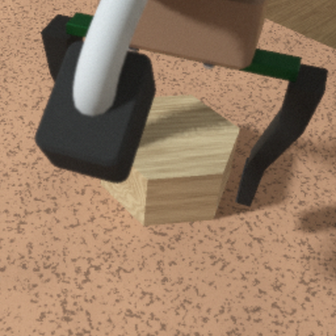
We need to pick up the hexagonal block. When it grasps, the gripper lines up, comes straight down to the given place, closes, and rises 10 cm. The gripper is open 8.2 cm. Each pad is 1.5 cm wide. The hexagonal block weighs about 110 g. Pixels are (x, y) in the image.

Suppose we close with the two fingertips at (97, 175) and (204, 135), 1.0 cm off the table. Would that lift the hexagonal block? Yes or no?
Yes
